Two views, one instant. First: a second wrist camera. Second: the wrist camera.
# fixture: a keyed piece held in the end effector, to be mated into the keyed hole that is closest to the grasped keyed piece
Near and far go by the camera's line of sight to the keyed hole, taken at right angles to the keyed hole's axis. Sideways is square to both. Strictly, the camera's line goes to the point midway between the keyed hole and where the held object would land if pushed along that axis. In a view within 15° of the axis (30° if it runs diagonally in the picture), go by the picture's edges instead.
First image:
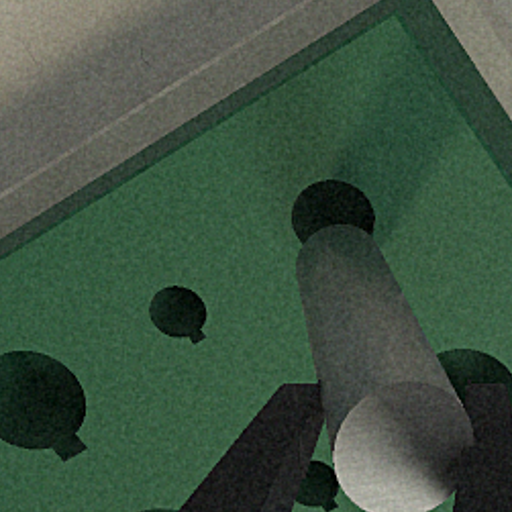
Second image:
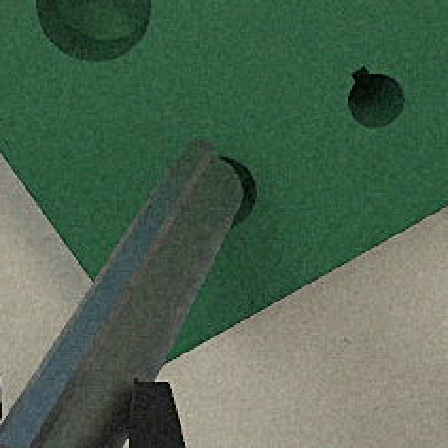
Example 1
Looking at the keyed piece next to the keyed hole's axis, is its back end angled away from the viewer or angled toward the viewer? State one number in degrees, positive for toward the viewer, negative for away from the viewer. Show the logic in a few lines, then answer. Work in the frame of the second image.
Leading end at (203, 188)
50 mm back along its center line: (127, 322)
If it were straight, that would be at (202, 286)
The difference has a component of 42.0 px away from the viewer
At about 5.11 px/mm, that's 42.0 / 5.11 = 8.2 mm
Its back end leans asin(8.2 / 50) = 9° that way, so its leading end points toward the viewer
Answer: -9
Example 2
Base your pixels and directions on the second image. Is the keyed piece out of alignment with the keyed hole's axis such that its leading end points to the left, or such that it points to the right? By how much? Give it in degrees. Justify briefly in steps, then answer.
Leading end at (203, 188)
50 mm back along its center line: (127, 322)
If it were straight, that would be at (202, 286)
The difference has a component of 76.0 px to the left
At about 5.61 px/mm, that's 76.0 / 5.61 = 13.5 mm
Its back end leans asin(13.5 / 50) = 16° that way, so its leading end points to the right
Answer: Right, 16 degrees
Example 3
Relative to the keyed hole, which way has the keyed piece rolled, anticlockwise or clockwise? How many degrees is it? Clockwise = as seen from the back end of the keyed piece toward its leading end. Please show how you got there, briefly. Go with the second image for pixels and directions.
Across its leading end, its midline runs from (164, 183) to (242, 193)
Matched to the keyed hole, that would run from (171, 202) to (236, 173)
So it's rolled about 32° clockwise
Answer: Clockwise, 32 degrees
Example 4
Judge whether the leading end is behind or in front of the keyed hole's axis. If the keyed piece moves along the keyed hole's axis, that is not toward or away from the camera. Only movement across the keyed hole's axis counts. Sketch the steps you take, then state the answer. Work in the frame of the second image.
The second image: leading end at (203, 188), keyed hole at (217, 193)
The first image: leading end at (339, 266), keyed hole at (333, 219)
Let g be the gap along the axis, d the offset away from the second image's camera, and s the offset to the right in the second image
s ≈ -3.3 mm
In the second image it looks -1.2 mm out along the axis: 0.35 g + 0.94 d + 0.02 s = -1.2
In the first image it looks 8.4 mm out along the axis: 0.42 g - 0.81 d + 0.42 s = 8.4
Solving: g = 12.2 mm, d = -5.8 mm
Answer: In front
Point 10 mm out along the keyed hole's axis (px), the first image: (324, 237)
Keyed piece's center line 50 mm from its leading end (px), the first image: (366, 340)
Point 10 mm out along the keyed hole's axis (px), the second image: (218, 208)
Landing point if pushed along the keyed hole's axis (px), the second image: (203, 170)
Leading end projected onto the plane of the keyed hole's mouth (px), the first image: (349, 243)
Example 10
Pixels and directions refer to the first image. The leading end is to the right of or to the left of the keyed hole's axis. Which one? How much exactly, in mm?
Right, 5.5 mm
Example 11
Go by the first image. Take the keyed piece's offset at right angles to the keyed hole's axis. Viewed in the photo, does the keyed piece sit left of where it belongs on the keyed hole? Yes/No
No
